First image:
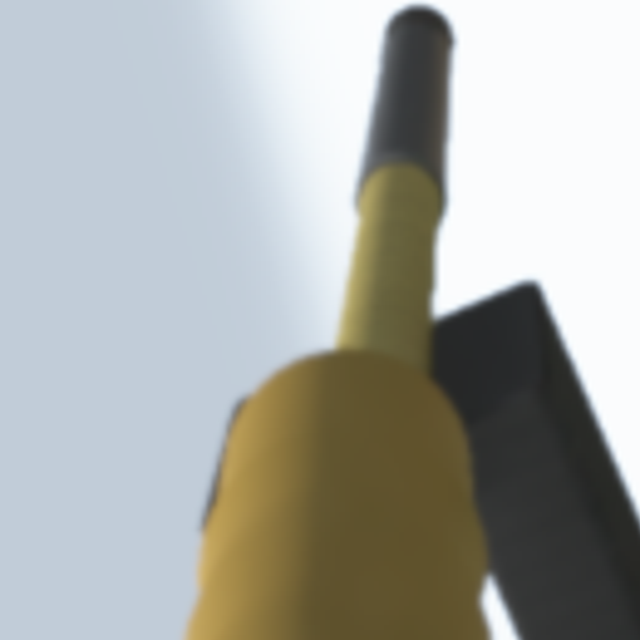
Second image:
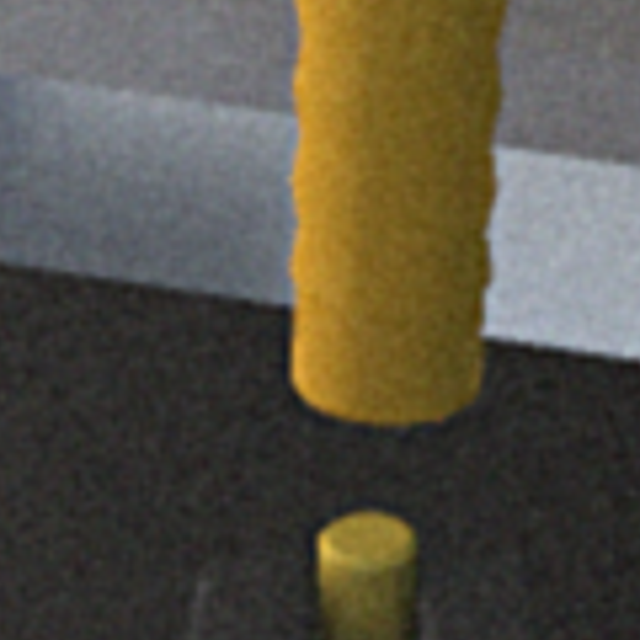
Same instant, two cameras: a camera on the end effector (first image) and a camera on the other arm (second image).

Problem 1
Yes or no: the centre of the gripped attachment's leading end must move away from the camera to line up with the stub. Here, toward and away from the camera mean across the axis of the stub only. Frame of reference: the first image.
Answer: Yes

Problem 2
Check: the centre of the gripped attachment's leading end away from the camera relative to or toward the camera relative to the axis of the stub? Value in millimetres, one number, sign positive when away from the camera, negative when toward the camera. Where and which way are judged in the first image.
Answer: -7

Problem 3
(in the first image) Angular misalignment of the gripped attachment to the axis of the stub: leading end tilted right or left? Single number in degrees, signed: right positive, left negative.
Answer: -3

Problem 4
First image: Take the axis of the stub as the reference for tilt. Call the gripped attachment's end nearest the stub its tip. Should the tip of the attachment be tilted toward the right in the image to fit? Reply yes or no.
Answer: yes

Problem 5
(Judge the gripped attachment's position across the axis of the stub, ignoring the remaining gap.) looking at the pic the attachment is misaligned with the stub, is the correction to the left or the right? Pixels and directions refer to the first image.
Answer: to the right

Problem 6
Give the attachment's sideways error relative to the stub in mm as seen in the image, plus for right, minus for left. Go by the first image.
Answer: -2 mm

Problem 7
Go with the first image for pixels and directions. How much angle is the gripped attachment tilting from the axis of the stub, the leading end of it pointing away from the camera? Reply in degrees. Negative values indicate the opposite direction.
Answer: -1
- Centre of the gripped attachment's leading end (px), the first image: (347, 469)
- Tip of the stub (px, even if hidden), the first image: (370, 471)
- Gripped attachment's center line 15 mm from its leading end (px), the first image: (341, 616)
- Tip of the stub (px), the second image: (368, 535)
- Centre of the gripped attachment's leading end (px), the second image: (387, 379)
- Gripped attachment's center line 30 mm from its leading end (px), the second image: (399, 63)
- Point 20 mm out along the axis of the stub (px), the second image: (366, 326)
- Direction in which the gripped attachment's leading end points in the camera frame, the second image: [-0.04, 0.95, 0.31]
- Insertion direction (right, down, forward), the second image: [0.00, 0.96, 0.27]
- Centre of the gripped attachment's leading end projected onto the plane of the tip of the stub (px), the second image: (388, 499)
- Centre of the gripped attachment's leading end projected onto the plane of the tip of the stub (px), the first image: (359, 381)

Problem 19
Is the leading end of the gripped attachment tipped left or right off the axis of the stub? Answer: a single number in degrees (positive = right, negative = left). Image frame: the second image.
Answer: -2
